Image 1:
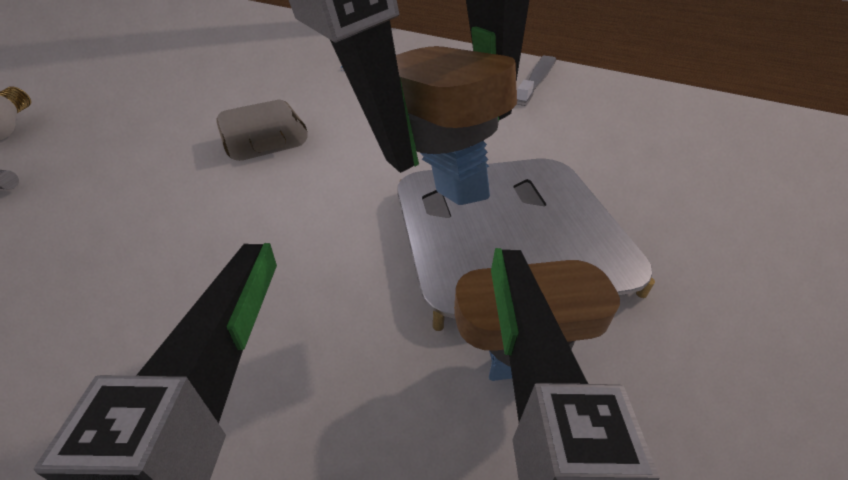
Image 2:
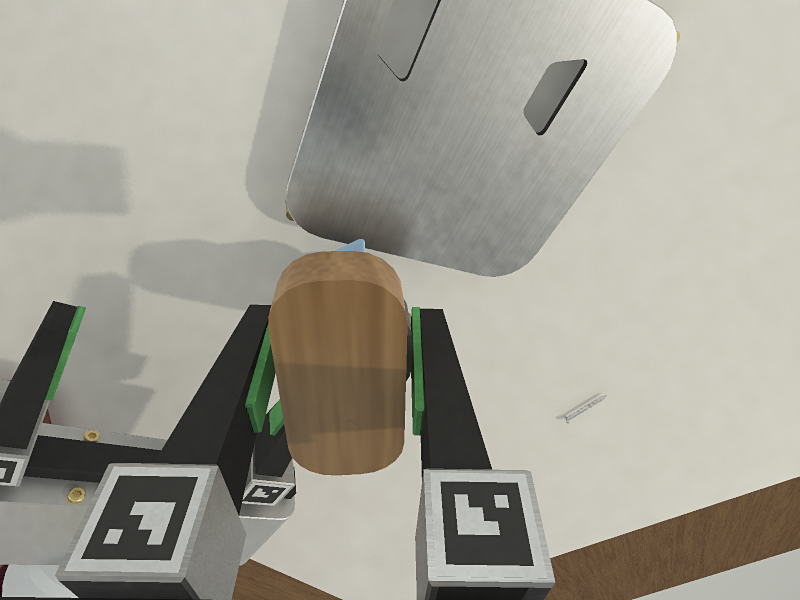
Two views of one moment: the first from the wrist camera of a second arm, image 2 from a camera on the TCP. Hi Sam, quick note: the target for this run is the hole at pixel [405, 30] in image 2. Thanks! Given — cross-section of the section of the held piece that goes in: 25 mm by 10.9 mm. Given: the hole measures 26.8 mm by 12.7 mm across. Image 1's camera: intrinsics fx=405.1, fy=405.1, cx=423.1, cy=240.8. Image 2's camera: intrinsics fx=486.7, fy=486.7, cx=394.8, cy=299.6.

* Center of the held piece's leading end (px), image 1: (458,192)
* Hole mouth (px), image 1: (435,203)
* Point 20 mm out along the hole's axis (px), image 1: (435,173)
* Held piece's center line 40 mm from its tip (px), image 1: (440,83)
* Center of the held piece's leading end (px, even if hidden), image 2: (346,277)
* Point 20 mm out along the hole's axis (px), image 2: (420,52)
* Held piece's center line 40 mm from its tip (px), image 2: (343,371)
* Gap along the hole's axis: 48.0 mm
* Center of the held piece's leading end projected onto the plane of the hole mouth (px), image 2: (332,190)
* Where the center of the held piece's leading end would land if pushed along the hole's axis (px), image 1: (452,278)
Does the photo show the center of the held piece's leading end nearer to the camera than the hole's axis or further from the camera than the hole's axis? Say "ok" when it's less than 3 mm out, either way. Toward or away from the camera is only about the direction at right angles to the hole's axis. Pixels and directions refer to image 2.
Further
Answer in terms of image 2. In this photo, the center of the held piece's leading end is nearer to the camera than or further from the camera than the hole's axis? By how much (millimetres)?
Further, 41.4 mm
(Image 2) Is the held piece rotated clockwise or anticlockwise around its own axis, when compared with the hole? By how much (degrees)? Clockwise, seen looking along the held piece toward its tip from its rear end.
Anticlockwise, 21.8°
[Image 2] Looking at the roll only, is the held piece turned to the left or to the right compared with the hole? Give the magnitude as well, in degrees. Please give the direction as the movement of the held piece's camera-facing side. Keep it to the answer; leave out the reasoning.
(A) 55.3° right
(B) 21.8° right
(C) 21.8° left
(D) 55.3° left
C
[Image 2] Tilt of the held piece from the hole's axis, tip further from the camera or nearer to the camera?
Further
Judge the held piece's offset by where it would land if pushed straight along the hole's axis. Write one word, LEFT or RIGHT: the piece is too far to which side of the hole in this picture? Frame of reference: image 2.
LEFT
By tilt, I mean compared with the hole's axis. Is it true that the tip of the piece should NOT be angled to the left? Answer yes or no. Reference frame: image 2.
no
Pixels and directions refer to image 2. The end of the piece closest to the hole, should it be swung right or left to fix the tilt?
It should be swung left.
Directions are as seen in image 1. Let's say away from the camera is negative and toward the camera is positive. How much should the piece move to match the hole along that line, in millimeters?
-55.0 mm
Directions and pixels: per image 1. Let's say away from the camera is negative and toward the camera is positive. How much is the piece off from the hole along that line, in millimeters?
+55.0 mm
